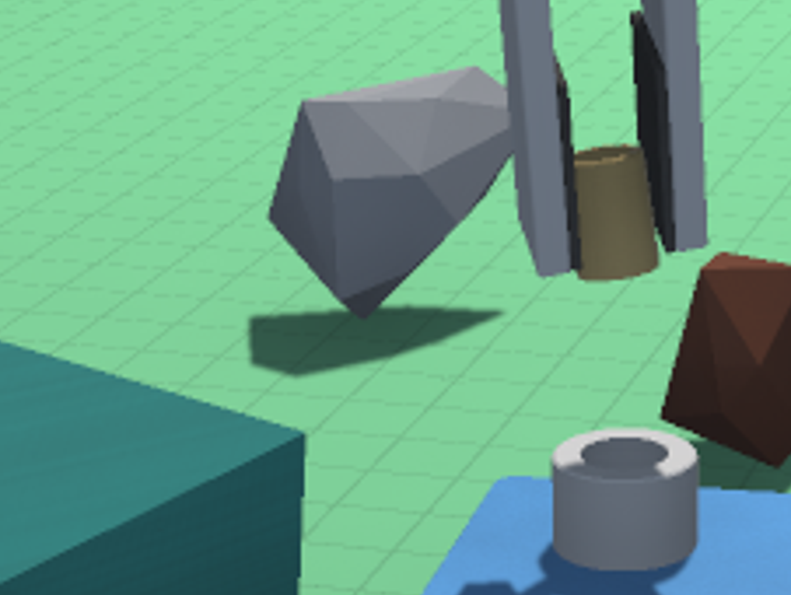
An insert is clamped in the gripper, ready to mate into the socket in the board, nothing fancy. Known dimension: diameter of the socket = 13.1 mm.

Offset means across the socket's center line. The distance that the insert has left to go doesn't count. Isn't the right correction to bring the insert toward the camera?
Yes
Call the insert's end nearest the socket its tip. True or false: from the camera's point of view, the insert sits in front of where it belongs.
False
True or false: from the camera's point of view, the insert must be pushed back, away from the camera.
False
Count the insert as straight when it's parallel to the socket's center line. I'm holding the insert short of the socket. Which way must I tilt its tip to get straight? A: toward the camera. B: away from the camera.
B
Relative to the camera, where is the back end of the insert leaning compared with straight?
Away from the camera
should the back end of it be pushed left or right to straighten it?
right
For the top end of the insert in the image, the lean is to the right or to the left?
left
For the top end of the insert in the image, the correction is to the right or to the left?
right
